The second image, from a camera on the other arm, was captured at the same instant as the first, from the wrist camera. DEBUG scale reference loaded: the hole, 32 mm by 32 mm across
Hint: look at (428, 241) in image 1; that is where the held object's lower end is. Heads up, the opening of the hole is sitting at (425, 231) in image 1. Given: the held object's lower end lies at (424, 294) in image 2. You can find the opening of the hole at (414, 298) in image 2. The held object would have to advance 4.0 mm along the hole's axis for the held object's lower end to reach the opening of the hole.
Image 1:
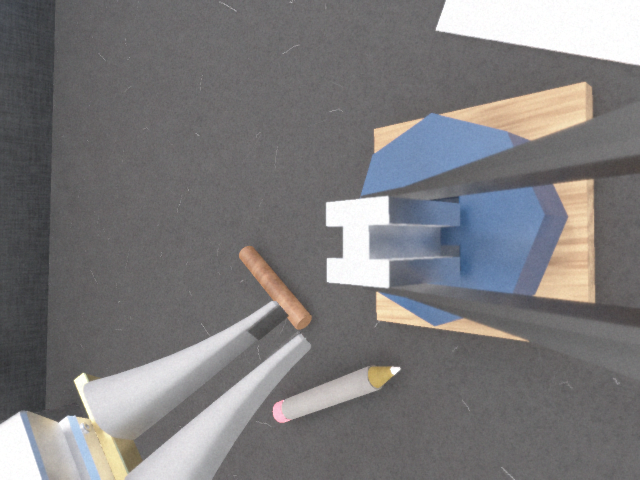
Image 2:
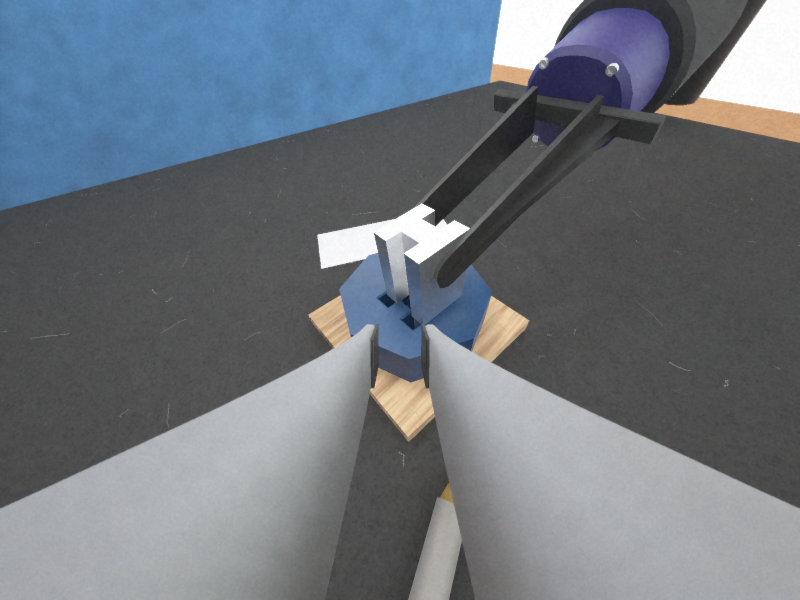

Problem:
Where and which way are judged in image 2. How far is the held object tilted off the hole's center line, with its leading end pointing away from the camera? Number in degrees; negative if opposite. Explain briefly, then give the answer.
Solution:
Leading end at (424, 294)
30 mm back along its center line: (422, 256)
If it were straight, that would be at (424, 255)
The difference has a component of 1.1 px toward the camera
At about 1.28 px/mm, that's 1.1 / 1.28 = 0.9 mm
Its back end leans asin(0.9 / 30) = 2° that way, so its leading end points away from the camera
Final answer: 2

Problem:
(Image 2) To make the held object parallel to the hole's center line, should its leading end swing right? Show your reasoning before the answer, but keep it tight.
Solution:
Leading end at (424, 294)
30 mm back along its center line: (422, 256)
If it were straight, that would be at (424, 255)
The difference has a component of 2.7 px left
At about 1.97 px/mm, that's 2.7 / 1.97 = 1.4 mm
Its back end leans asin(1.4 / 30) = 3° that way, so its leading end points right
Final answer: no
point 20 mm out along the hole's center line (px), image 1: (400, 231)
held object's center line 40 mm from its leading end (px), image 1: (366, 242)
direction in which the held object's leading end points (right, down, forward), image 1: [0.73, 0.00, 0.68]
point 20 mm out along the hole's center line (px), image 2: (414, 274)
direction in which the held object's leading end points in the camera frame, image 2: [0.11, 0.63, 0.77]
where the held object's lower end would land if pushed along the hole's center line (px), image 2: (424, 299)
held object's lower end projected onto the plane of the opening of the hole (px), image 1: (433, 241)
